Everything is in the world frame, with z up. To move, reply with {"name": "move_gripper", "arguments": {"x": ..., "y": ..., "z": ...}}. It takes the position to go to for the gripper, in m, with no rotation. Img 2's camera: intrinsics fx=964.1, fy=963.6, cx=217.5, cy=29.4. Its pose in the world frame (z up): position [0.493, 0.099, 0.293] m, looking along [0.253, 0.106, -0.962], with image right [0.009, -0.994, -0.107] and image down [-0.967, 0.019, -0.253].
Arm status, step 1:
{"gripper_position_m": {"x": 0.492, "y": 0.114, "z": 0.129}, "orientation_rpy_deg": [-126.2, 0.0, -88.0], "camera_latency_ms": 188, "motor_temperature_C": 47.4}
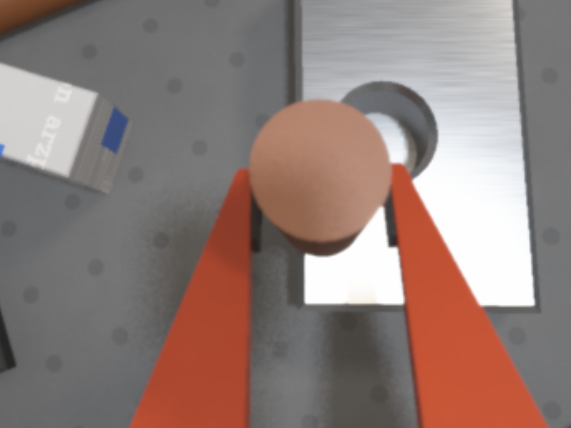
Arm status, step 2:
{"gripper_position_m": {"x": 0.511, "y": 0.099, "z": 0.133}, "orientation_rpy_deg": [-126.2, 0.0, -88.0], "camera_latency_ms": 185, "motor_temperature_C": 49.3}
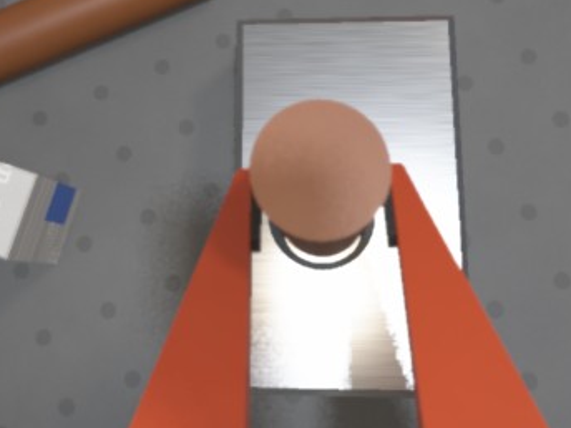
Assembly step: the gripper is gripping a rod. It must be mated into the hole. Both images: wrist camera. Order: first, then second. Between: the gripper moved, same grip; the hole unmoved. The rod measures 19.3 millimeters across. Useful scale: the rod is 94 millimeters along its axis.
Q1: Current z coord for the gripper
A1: 0.133

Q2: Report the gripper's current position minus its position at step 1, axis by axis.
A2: {"x": 0.019, "y": -0.015, "z": 0.004}

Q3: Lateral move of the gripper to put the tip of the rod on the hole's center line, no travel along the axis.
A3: {"name": "move_gripper", "arguments": {"x": 0.511, "y": 0.099, "z": 0.133}}
